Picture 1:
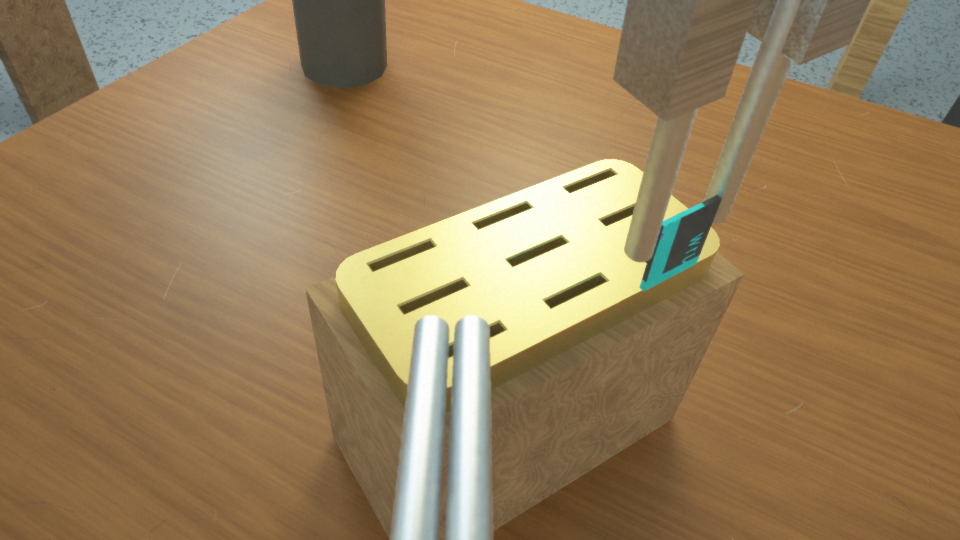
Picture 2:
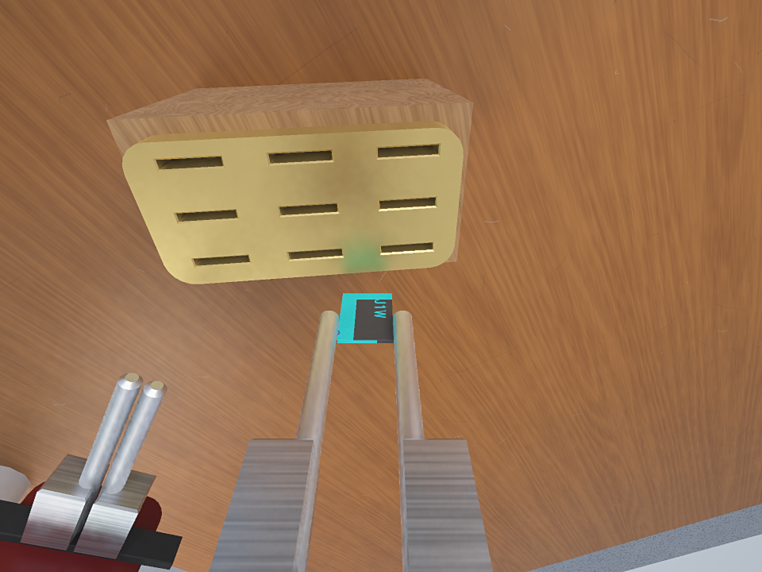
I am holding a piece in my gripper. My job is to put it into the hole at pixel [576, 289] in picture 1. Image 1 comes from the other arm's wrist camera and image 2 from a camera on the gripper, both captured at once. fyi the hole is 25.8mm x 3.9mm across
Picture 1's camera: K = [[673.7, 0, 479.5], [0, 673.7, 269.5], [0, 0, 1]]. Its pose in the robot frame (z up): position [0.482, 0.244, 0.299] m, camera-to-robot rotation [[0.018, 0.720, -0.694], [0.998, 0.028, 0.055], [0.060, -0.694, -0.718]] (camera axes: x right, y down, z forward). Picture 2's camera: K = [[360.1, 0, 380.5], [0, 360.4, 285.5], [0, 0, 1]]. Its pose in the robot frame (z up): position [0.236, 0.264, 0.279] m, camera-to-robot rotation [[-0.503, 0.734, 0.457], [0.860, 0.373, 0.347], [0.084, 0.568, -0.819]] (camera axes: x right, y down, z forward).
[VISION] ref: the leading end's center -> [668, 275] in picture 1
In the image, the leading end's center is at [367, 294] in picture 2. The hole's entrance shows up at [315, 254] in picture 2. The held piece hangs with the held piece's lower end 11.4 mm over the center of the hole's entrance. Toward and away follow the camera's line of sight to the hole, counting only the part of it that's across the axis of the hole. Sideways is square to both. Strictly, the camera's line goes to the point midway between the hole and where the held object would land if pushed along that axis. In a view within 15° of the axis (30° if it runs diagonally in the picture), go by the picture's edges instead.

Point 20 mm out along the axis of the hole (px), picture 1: [586, 249]
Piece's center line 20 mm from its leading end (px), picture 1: [681, 236]
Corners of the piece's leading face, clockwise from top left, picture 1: [639, 287], [692, 260], [696, 264], [643, 292]
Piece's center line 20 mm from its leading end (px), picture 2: [366, 322]
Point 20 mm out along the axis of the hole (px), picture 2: [312, 277]
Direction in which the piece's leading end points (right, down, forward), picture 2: [0.00, -0.60, 0.80]
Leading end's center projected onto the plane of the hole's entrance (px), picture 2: [366, 281]
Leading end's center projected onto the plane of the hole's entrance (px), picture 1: [659, 297]

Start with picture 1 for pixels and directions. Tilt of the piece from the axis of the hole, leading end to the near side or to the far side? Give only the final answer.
Far side

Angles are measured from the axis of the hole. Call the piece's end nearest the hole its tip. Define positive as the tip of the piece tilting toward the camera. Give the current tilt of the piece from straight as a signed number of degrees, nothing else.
-5

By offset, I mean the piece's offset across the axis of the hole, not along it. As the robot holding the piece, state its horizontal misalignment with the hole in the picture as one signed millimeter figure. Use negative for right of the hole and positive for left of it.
-28.7 mm

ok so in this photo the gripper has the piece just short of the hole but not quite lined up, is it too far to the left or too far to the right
too far to the right

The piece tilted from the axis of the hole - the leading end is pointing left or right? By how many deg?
Right, 1 deg

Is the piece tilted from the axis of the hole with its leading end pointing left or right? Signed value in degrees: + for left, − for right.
-1

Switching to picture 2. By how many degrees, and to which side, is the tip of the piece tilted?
5° to the right

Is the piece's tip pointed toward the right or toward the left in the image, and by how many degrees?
Toward the right, 5°
